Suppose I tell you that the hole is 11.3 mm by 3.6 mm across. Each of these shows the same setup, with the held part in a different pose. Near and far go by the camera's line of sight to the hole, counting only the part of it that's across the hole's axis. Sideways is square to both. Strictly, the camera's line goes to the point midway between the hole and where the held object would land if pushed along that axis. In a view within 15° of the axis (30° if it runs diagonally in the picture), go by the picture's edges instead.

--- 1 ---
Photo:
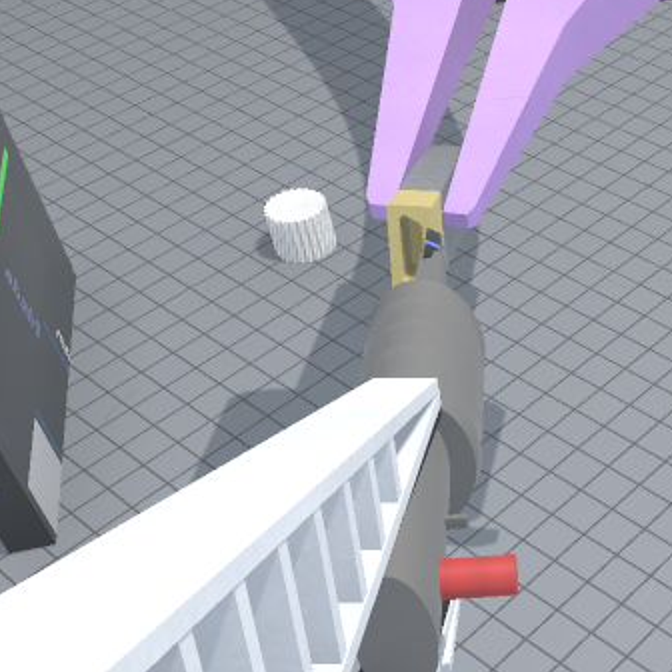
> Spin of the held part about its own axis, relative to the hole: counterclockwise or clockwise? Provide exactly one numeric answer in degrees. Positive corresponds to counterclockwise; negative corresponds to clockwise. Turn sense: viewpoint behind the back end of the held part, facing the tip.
+2.9
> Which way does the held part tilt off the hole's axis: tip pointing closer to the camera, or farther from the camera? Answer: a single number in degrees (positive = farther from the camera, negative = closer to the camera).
-2.5

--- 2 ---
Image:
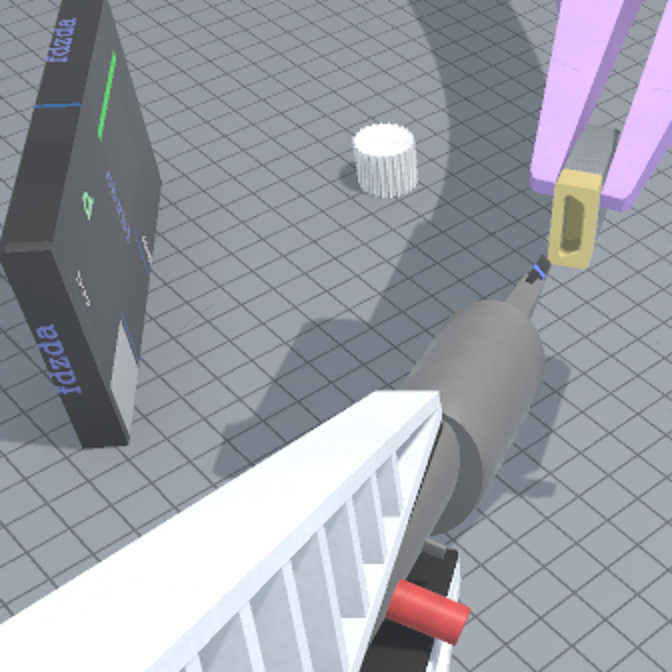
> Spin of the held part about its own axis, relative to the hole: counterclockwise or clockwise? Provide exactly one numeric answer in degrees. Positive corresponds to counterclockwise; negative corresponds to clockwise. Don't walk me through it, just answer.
-13.9
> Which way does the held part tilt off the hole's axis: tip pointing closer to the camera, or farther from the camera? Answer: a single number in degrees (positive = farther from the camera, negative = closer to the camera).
-4.4
